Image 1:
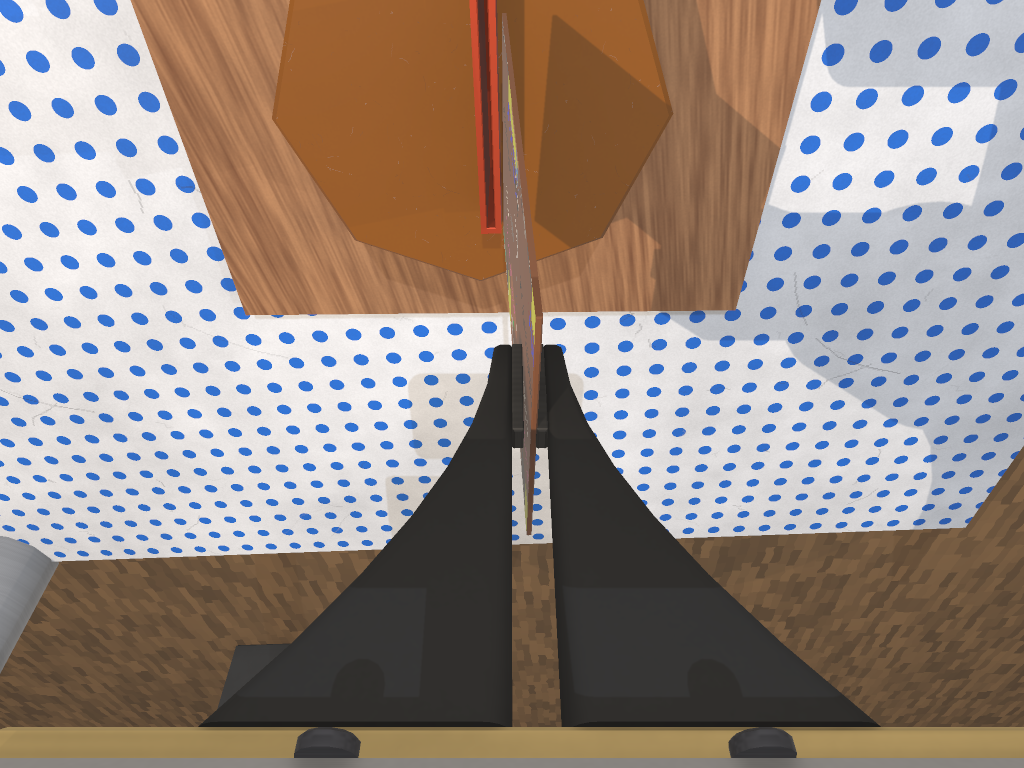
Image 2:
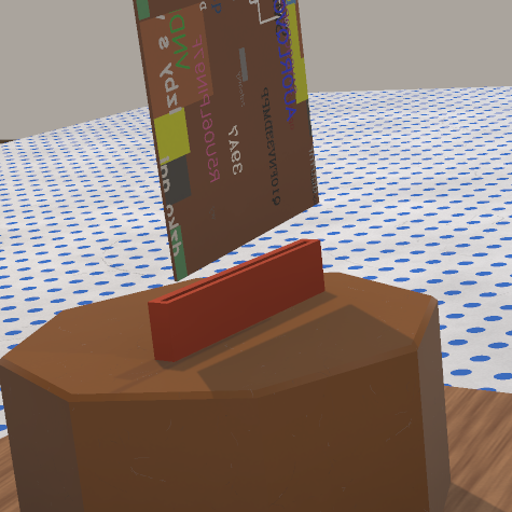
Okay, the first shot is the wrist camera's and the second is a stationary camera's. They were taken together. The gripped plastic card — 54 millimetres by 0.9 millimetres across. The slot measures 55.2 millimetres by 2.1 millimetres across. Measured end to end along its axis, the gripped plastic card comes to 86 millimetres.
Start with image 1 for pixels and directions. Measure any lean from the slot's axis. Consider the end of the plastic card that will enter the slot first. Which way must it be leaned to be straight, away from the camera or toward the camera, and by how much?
Away from the camera, 6°
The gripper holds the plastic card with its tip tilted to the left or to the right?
The tip is tilted to the left.
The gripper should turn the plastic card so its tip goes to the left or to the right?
So the tip goes to the right.
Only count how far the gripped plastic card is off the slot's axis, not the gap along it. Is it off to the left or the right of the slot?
right
